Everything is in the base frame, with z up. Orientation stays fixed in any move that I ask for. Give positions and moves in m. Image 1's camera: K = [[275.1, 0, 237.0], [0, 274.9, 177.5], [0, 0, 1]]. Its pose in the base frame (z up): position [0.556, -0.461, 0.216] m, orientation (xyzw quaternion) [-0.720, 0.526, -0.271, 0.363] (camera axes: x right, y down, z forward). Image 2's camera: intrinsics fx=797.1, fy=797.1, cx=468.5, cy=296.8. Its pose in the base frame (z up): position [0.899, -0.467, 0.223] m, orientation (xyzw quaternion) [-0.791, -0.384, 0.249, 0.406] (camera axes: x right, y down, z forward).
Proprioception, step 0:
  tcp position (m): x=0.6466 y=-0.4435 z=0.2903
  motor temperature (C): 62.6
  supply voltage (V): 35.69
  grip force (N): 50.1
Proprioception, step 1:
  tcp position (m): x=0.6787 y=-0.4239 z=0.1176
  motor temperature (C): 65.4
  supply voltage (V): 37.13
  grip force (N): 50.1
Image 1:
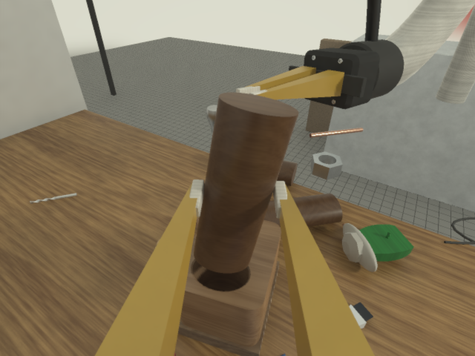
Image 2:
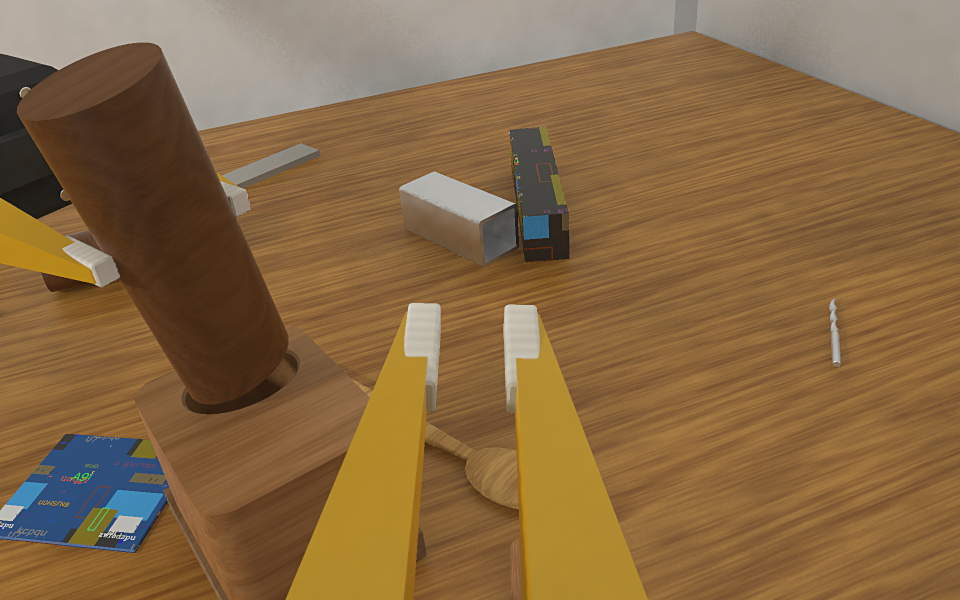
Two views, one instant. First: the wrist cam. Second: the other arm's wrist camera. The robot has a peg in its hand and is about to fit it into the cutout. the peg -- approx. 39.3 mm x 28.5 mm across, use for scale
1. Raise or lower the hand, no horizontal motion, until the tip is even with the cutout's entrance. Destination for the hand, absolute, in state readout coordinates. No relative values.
x=0.6787 y=-0.4239 z=0.1074
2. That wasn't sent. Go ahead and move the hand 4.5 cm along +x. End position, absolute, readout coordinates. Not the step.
x=0.7237 y=-0.4239 z=0.1176
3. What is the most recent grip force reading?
50.1 N
